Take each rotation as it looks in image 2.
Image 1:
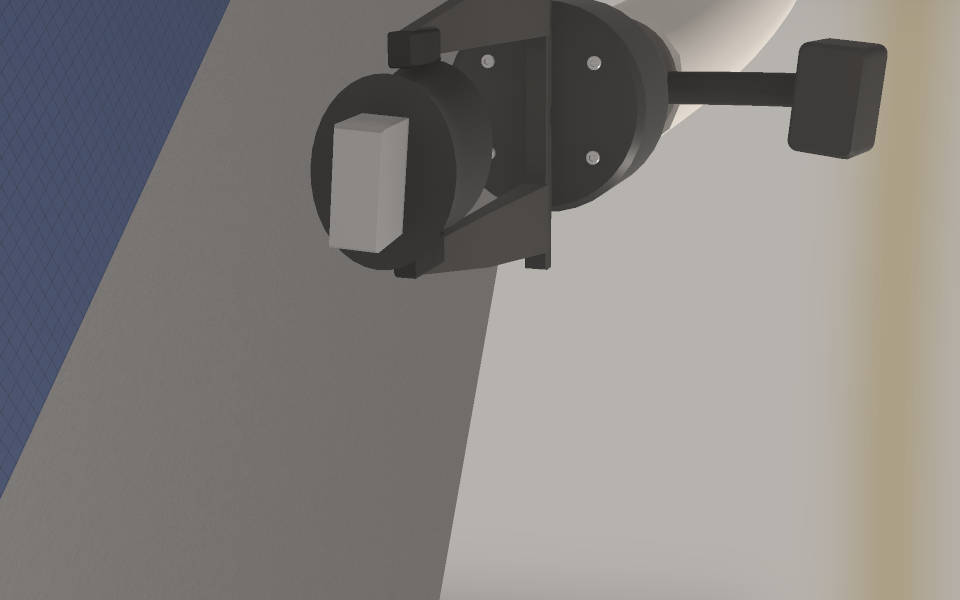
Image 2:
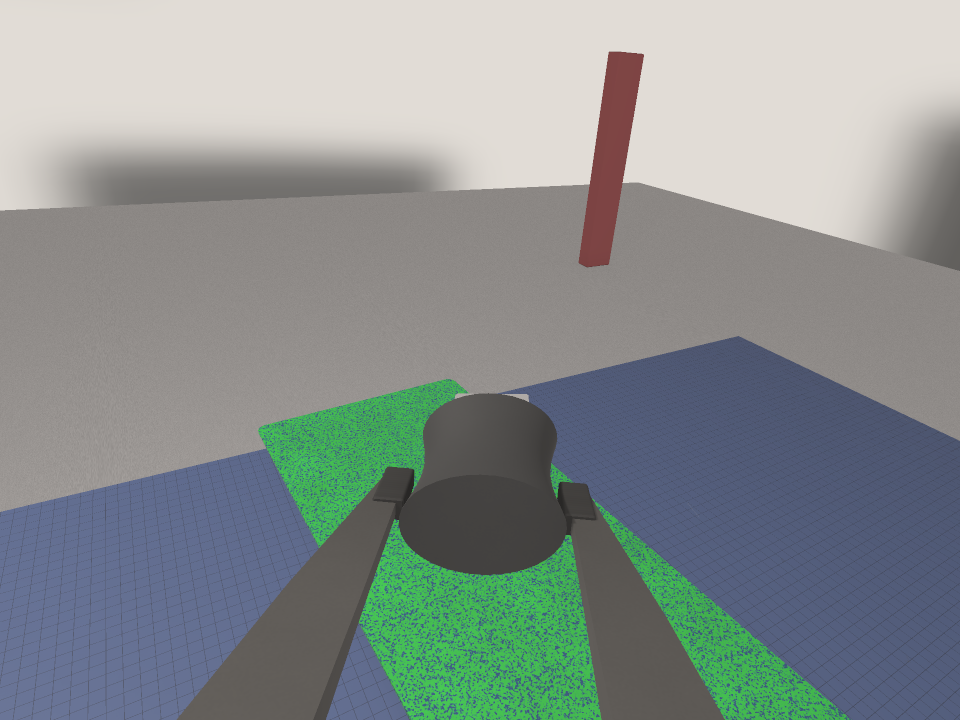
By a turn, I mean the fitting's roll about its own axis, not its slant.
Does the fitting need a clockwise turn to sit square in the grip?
yes
